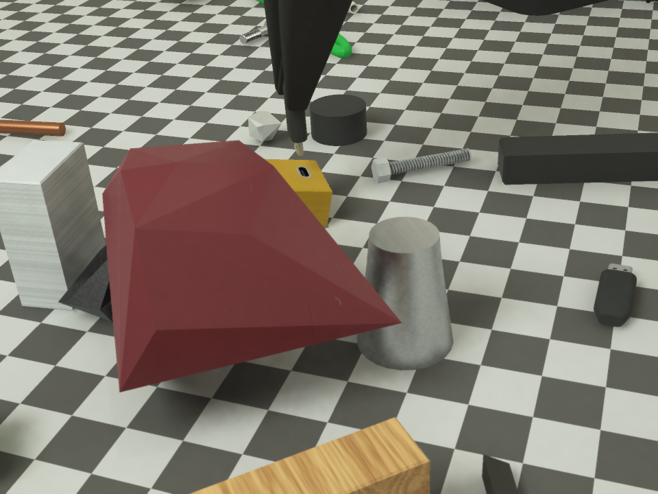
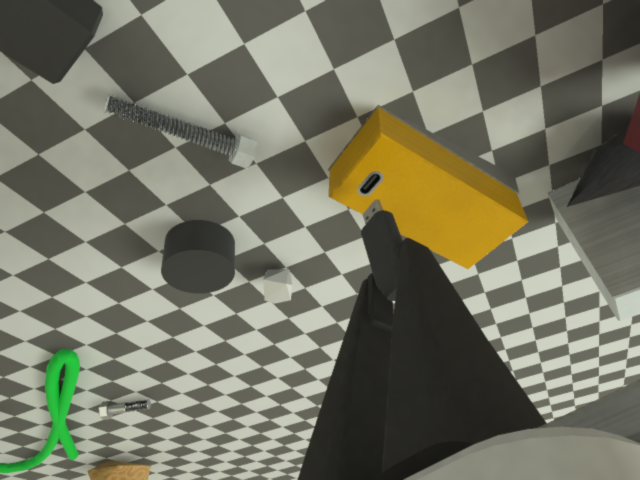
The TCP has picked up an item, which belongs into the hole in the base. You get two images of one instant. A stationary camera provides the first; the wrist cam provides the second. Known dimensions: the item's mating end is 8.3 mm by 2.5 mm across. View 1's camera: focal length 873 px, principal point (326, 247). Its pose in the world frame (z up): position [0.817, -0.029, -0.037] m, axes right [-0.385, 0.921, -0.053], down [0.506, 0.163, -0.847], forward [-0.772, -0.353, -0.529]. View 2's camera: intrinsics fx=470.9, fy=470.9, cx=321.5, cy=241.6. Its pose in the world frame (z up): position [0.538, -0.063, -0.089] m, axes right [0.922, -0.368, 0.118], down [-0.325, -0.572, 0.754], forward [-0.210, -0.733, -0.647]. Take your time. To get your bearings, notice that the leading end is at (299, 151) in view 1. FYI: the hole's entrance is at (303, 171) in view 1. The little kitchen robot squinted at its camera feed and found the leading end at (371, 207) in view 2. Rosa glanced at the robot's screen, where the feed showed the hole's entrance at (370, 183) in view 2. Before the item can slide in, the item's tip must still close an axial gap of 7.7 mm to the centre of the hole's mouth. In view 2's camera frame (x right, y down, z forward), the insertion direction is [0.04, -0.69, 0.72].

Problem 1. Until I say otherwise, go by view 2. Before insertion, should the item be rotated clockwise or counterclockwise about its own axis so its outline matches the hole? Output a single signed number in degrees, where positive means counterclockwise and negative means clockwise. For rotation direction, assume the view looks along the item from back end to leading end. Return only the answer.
-2
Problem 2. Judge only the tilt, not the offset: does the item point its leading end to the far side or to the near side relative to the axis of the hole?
Near side
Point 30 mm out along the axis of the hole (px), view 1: (312, 103)
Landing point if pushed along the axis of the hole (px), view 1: (296, 168)
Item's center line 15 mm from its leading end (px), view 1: (295, 118)
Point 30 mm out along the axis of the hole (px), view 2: (373, 248)
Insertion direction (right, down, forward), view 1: [-0.13, 0.86, 0.49]
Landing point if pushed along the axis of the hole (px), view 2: (370, 193)
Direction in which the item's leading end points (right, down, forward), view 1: [0.07, 0.82, 0.56]
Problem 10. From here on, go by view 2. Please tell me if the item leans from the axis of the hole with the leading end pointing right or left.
Left
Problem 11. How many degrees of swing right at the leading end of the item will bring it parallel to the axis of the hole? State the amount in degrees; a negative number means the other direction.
11
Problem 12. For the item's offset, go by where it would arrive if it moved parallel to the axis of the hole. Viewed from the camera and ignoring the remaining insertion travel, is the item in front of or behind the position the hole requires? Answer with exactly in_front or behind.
behind
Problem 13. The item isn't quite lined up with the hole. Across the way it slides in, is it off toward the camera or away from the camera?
away
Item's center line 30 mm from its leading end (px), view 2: (396, 282)
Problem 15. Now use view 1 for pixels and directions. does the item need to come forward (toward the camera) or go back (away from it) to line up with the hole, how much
forward, 2.3 mm
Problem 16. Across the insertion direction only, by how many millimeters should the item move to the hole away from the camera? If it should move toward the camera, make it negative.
-2.3 mm
